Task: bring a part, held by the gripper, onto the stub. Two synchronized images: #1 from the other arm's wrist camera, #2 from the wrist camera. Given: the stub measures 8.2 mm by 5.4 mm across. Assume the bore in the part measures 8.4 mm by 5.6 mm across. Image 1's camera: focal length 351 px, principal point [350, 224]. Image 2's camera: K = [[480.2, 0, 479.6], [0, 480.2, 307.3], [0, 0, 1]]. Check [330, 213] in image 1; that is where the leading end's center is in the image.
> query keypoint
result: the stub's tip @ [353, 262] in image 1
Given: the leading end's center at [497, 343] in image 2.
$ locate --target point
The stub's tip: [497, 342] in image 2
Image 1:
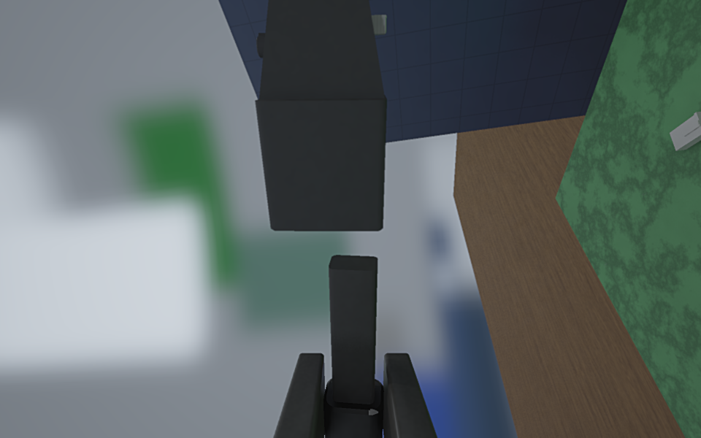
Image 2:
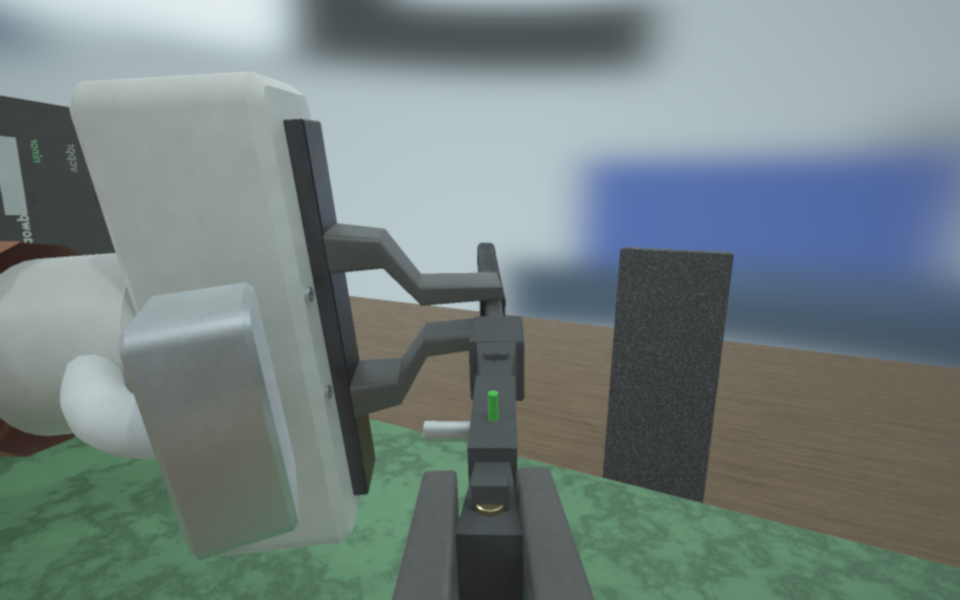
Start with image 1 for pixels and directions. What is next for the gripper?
Tilt the part's tail end 4° to the far side, pivoting on its leading end. Roll it 3° clockwise, as seen from its tail end. Move the part 3.8 mm right. Then push it straight on.
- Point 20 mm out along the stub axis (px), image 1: [353, 143]
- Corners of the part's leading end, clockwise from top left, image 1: [287, 198], [379, 198], [383, 232], [269, 232]
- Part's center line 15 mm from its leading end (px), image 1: [326, 116]
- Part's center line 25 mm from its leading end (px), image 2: [496, 385]
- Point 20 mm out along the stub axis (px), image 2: [501, 373]
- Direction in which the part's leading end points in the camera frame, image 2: [0.05, -0.33, 0.94]
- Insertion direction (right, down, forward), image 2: [-0.02, -0.33, 0.94]
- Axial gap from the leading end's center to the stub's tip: 8.9 mm
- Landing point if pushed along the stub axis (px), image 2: [496, 331]
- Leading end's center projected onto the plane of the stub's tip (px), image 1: [331, 262]
